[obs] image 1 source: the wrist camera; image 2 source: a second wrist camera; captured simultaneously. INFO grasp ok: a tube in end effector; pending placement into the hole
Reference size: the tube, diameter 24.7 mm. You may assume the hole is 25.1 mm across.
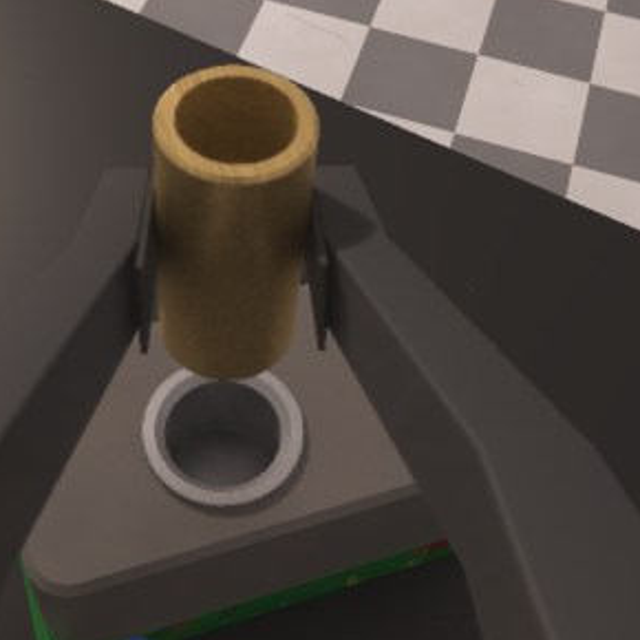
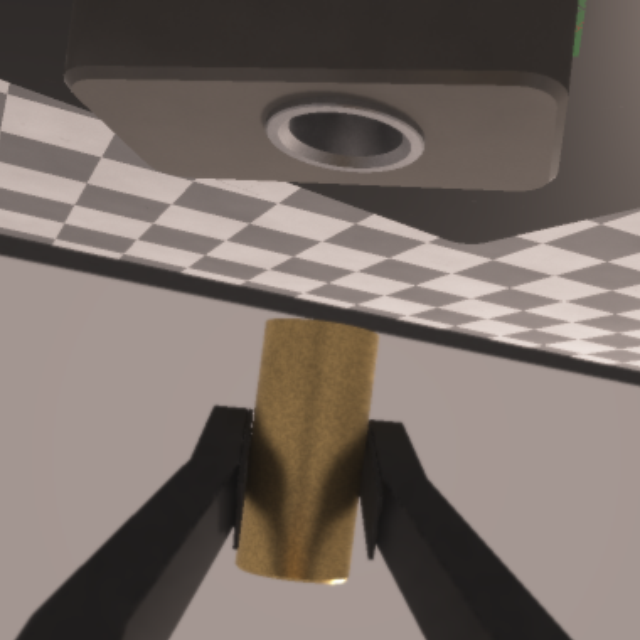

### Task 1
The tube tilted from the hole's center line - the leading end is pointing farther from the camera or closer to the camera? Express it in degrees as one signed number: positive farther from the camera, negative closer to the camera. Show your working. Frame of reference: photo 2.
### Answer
If it were straight, the tube would be seen about 80° from end-on
It's seen about 82° from end-on
Its tail end leans 82 - 80 = 2° farther from the camera, so its leading end points closer to the camera
Answer: -2
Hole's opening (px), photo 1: [223, 428]
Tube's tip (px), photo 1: [227, 323]
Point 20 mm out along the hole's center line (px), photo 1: [225, 381]
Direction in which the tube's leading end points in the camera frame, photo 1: [-0.06, 0.64, 0.77]
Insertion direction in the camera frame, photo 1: [-0.05, 0.61, 0.79]
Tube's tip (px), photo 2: [322, 329]
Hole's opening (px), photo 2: [344, 142]
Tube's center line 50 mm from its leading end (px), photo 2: [293, 560]
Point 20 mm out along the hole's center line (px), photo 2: [333, 232]
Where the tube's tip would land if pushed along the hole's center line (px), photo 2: [344, 142]
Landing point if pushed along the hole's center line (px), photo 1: [223, 427]
